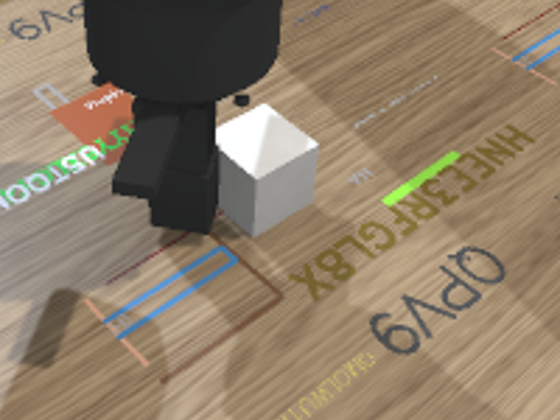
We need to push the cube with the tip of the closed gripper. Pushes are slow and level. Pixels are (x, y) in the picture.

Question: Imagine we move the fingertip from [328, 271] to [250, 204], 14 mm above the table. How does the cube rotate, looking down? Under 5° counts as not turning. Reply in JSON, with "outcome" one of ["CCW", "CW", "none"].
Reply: {"outcome": "CW"}
